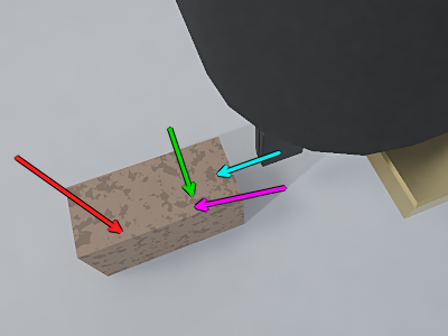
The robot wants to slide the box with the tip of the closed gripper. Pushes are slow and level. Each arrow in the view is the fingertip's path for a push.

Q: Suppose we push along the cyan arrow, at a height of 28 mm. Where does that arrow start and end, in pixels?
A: From (278, 152) to (219, 174)

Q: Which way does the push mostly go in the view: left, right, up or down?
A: left

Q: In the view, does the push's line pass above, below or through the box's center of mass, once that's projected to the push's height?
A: Through it

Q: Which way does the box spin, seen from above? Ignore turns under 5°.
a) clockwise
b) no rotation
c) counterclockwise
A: b
